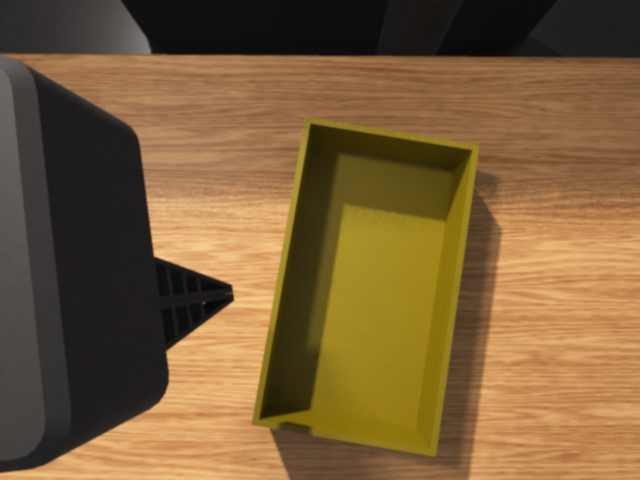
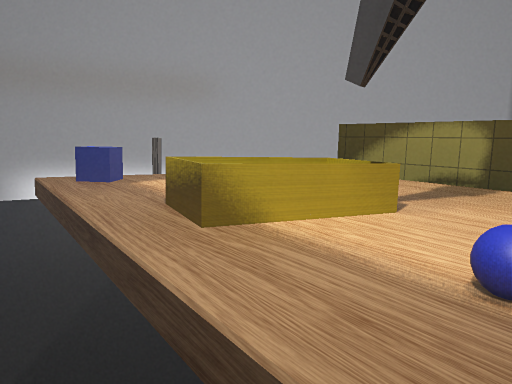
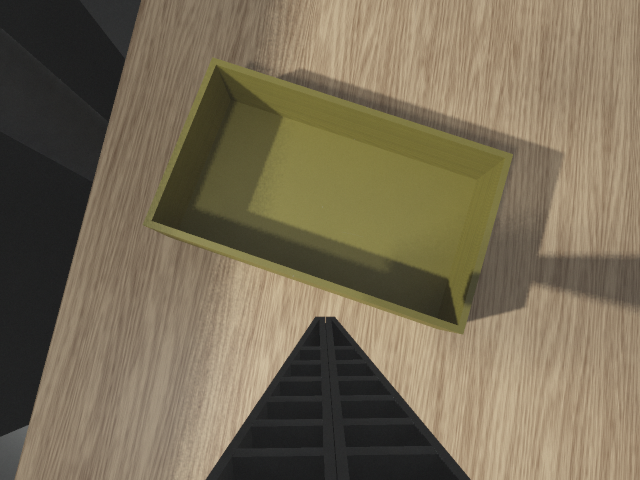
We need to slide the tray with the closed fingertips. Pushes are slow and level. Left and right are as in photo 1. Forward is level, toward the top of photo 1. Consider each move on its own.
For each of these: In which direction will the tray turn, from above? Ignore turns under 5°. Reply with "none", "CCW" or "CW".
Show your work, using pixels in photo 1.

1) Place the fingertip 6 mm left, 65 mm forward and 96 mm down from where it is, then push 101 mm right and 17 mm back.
Center of mass: [363, 281]
Path: [240, 198] to [385, 223]
Looking along the push, its line passes 43 mm left of the center of mass.
Pushing on the left turns it clockwise.
Answer: CW

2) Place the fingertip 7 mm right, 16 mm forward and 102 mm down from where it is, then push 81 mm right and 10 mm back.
Center of mass: [363, 281]
Path: [259, 269] to [374, 283]
The line of the push goes through the center of mass.
That leaves almost no lever to turn it.
Answer: none

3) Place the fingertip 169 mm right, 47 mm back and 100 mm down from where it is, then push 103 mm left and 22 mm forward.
Center of mass: [363, 281]
Path: [493, 360] to [343, 328]
Looking along the push, its line passes 34 mm left of the center of mass.
Pushing on the left turns it clockwise.
Answer: CW

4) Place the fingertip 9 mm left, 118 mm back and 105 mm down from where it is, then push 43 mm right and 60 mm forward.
Center of mass: [363, 281]
Path: [234, 466] to [297, 376]
Looking along the push, its line passes 1 mm right of the center of mass.
That leaves almost no lever to turn it.
Answer: none

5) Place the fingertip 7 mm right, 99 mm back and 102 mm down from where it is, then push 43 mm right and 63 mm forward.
Center of mass: [363, 281]
Path: [257, 438] to [320, 344]
The line of the push goes through the center of mass.
That leaves almost no lever to turn it.
Answer: none
